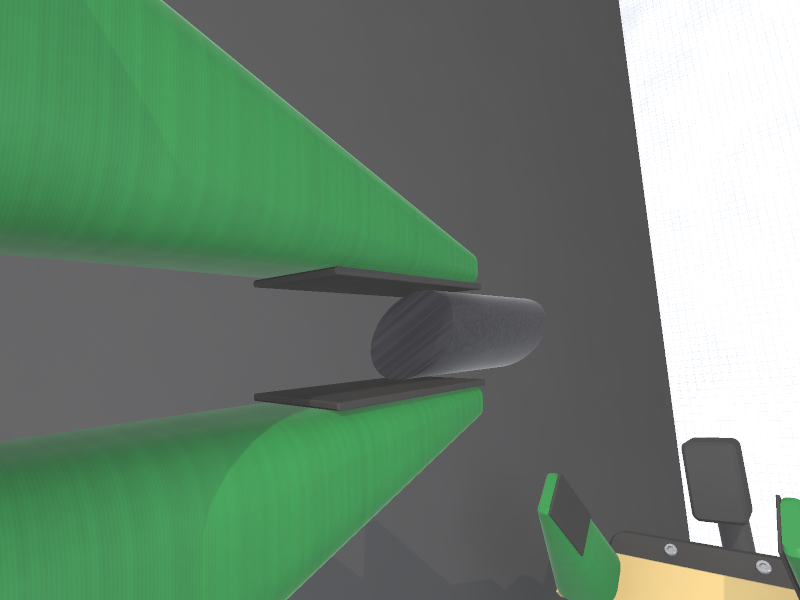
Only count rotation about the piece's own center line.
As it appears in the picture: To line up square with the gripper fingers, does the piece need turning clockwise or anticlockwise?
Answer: clockwise
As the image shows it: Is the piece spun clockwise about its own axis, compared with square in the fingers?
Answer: no
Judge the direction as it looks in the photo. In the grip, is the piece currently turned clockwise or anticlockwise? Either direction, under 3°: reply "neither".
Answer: anticlockwise
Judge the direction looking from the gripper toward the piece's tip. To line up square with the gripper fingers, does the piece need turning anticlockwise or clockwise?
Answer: clockwise
